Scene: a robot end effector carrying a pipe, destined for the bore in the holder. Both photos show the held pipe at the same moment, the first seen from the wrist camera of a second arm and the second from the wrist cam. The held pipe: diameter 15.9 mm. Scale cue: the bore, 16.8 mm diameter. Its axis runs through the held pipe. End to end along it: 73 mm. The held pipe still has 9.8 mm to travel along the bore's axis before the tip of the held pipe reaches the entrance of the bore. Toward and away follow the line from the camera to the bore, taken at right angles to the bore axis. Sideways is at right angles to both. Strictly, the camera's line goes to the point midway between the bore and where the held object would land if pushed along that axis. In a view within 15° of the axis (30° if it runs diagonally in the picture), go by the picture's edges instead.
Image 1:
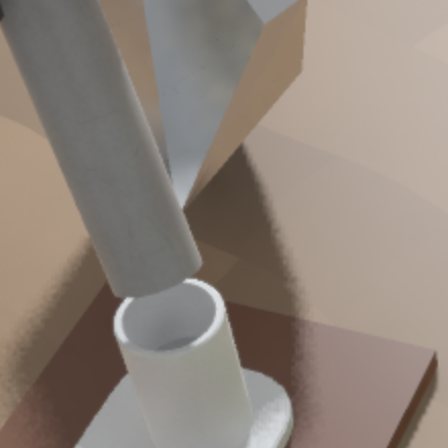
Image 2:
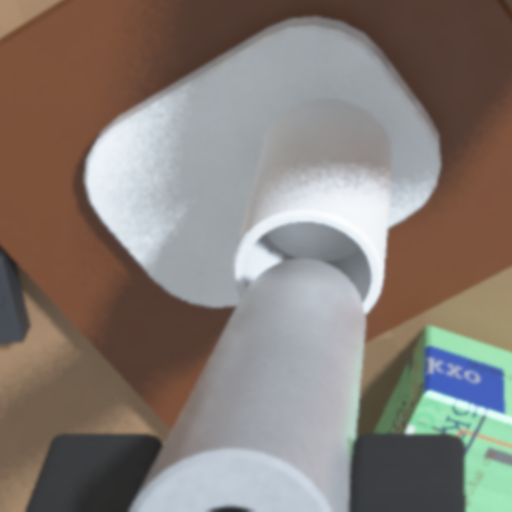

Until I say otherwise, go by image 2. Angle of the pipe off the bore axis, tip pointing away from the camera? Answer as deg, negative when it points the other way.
25

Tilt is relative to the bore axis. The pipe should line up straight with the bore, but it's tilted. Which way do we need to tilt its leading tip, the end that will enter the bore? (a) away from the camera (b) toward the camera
b

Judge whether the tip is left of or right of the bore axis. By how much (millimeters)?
right, 0.2 mm
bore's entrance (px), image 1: [168, 315]
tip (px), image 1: [157, 276]
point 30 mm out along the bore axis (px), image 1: [130, 190]
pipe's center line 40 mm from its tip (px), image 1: [68, 57]
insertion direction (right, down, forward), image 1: [0.03, 0.66, 0.75]
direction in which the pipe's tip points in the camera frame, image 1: [0.25, 0.86, 0.44]
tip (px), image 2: [300, 323]
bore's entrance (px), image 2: [307, 275]
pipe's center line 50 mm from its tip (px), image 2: [261, 456]
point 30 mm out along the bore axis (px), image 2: [279, 438]
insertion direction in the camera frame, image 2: [0.00, -0.40, 0.91]
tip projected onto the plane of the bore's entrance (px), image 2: [308, 275]
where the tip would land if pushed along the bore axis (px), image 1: [169, 315]
